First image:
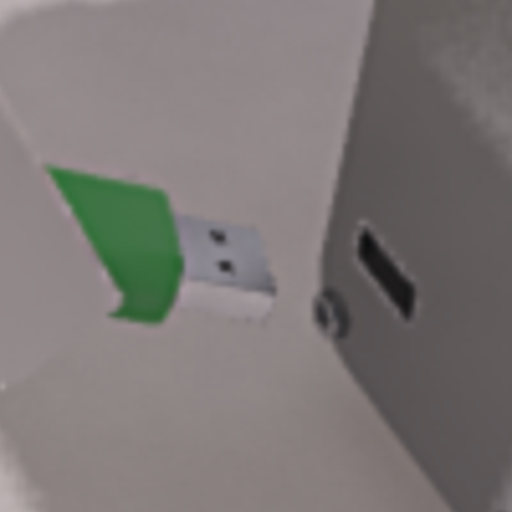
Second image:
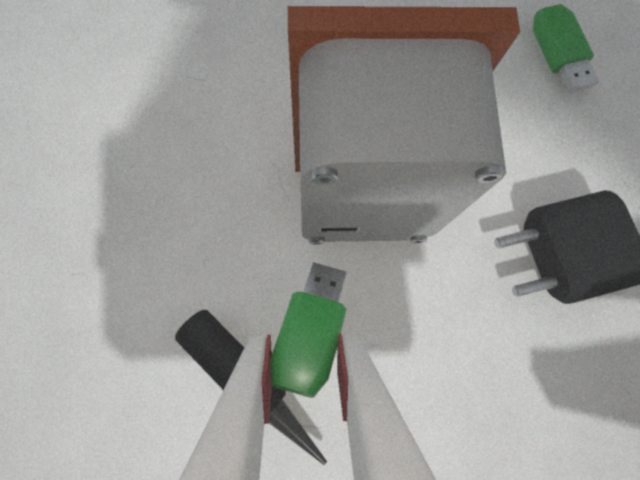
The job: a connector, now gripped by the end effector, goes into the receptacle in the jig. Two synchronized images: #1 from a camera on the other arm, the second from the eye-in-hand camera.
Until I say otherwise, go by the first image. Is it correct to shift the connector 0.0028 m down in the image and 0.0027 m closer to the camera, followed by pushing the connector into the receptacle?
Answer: No. Swing the connector's tail end 23 degrees down in the image and 2 degrees closer to the camera, pivoting on its tip. Then make that move, and guide it straight in.
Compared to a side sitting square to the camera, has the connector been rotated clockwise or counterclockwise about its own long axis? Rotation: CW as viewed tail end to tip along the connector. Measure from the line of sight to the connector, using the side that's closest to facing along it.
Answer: Clockwise
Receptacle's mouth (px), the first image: [386, 273]
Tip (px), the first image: [262, 276]
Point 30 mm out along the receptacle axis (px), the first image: [146, 328]
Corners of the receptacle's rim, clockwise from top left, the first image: [362, 222], [418, 291], [410, 325], [355, 256]
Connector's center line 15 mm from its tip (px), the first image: [137, 252]
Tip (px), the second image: [329, 269]
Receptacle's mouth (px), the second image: [339, 229]
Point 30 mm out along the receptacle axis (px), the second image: [342, 317]
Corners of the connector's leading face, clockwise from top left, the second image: [312, 261], [347, 271], [345, 276], [311, 267]
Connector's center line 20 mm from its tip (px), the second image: [312, 324]
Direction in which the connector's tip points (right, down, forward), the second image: [0.27, -0.84, 0.46]
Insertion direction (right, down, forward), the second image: [-0.02, -0.97, 0.23]
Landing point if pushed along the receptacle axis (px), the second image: [328, 229]
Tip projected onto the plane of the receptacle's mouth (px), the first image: [369, 252]
